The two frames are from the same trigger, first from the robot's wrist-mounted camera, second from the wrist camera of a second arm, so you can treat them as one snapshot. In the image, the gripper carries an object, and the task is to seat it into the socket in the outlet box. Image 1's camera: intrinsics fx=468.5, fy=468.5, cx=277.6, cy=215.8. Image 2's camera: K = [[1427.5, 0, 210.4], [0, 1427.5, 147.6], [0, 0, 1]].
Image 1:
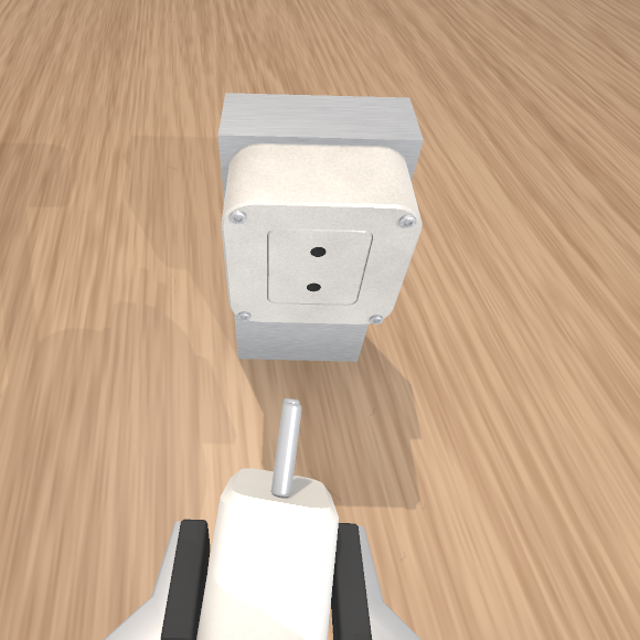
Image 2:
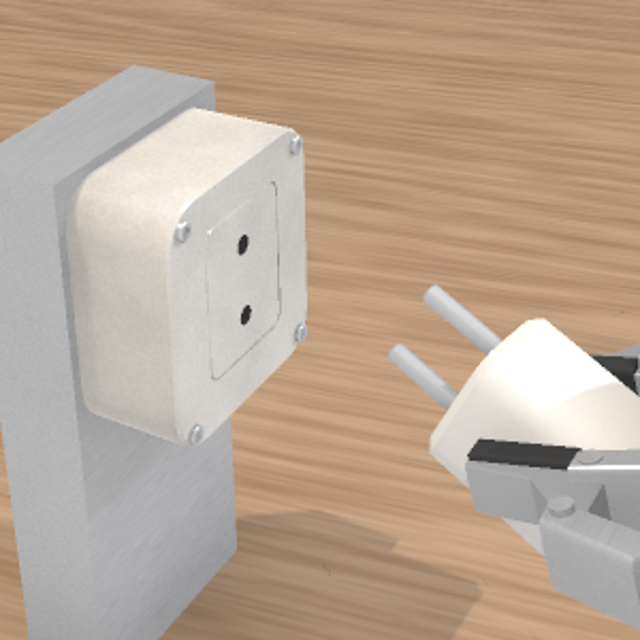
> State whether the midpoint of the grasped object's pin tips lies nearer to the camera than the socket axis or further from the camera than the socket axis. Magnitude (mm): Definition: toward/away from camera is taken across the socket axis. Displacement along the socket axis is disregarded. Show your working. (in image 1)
Image 1: tip at (292, 401), socket at (315, 270)
Image 2: tip at (410, 320), socket at (244, 280)
Let g be the gap along the axis, d the offset away from image 1's camera, and s the offset to the right in image 1
s ≈ -7.6 mm
In image 1 it looks 31.9 mm out along the axis: 0.8 g + 0.6 d + 0.02 s = 31.9
In image 2 it looks -1.3 mm across the axis (down is positive): 0.77 d - 0.63 s = -1.3
Solving: g = 46.0 mm, d = -7.9 mm
Final answer: Nearer, 7.9 mm
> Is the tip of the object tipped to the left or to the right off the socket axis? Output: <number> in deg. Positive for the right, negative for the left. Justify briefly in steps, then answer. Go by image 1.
Tip at (292, 401)
30 mm back along its center line: (273, 540)
If it were straight, that would be at (292, 547)
The difference has a component of 21.9 px to the left
At about 4.62 px/mm, that's 21.9 / 4.62 = 4.7 mm
Its tail end leans asin(4.7 / 30) = 9° that way, so its tip points to the right
Final answer: 9
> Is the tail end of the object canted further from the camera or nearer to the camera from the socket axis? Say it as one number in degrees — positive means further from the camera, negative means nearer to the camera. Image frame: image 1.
25
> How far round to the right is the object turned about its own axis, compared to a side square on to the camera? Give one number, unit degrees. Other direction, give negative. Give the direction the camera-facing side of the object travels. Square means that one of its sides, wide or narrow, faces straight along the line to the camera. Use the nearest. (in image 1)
1
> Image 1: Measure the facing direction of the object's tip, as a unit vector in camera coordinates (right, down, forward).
[0.15, -0.94, 0.31]
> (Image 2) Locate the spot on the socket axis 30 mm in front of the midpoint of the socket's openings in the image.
(359, 312)
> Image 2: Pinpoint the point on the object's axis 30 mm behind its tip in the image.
(521, 417)
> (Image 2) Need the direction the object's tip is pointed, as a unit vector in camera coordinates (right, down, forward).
[-0.71, -0.61, 0.36]
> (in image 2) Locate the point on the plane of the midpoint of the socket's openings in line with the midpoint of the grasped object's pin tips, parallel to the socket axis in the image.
(224, 269)
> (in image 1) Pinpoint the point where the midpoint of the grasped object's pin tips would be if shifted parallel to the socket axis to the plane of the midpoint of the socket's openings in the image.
(291, 255)
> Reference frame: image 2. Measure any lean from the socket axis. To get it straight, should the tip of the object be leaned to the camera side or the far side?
Lean it 9° to the far side.
